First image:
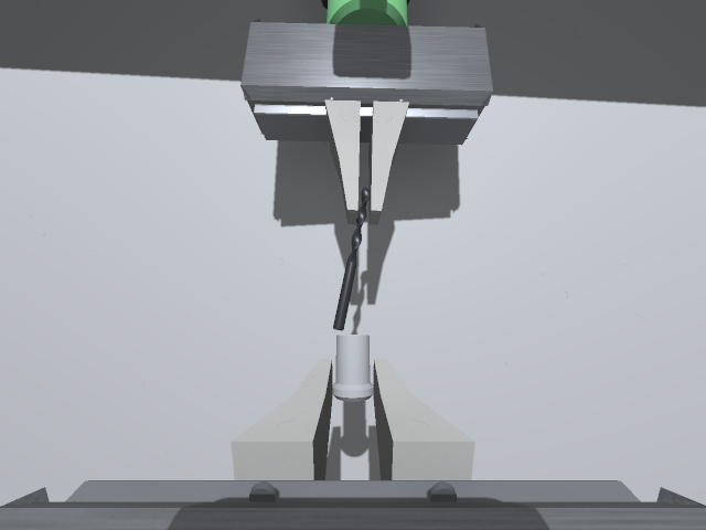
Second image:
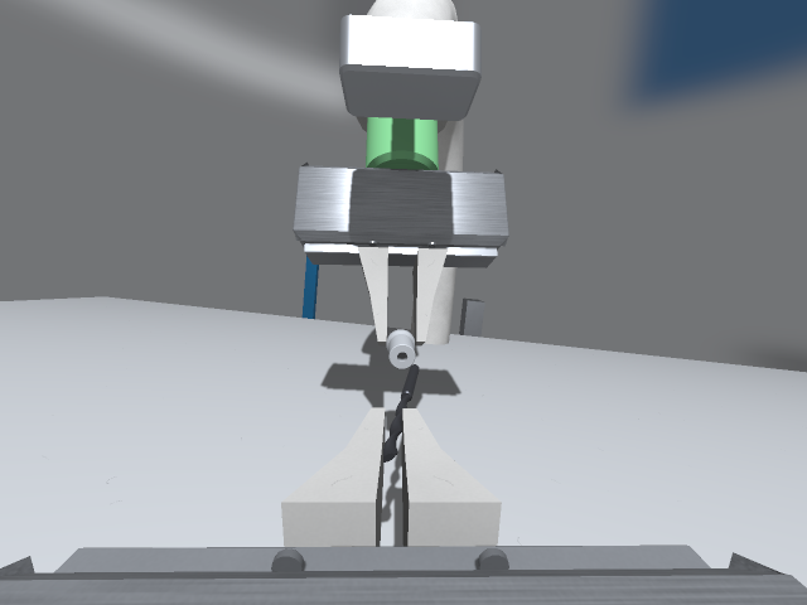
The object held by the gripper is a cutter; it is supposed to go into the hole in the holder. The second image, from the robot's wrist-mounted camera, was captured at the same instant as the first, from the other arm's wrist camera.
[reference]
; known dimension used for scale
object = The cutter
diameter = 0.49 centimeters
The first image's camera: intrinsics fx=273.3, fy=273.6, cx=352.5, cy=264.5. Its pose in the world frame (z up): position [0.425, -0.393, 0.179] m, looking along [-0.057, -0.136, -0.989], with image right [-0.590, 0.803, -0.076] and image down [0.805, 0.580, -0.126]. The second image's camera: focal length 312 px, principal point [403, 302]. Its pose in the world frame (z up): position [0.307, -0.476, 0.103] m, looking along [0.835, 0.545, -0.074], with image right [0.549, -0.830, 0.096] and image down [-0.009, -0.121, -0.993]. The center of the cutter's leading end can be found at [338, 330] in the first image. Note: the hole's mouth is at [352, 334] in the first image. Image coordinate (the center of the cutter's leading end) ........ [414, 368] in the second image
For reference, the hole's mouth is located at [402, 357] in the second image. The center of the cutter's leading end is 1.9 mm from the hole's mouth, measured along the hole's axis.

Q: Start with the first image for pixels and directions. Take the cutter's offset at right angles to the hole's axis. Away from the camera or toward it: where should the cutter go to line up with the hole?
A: Toward it
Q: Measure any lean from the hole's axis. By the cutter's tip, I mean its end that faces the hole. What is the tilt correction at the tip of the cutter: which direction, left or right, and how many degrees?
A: Right, 11°
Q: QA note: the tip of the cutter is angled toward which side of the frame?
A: Left
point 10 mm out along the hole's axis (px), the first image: [352, 310]
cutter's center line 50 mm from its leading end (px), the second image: [398, 422]
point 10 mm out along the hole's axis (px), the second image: [403, 364]
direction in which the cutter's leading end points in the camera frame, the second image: [0.15, -0.18, 0.97]
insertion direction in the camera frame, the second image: [-0.05, -0.19, 0.98]
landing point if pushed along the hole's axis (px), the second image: [414, 366]
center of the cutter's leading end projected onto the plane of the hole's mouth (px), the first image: [338, 334]
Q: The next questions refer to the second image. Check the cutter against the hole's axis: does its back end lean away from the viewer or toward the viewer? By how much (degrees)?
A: toward, 2 degrees
